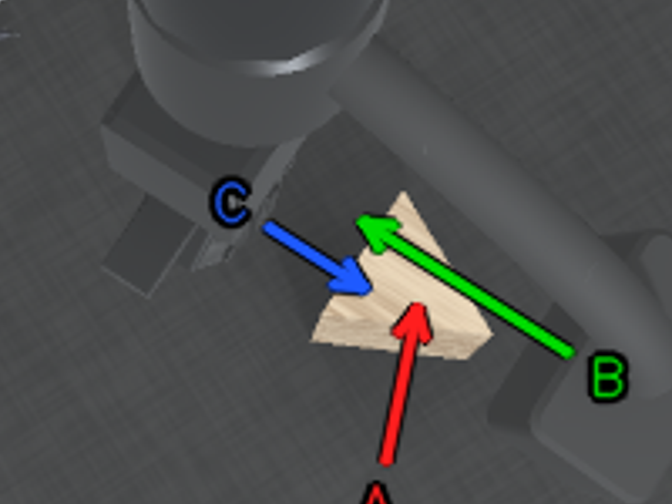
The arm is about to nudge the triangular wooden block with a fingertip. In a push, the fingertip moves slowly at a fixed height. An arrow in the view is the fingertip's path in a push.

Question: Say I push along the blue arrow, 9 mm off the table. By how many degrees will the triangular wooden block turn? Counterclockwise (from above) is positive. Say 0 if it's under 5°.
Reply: 0
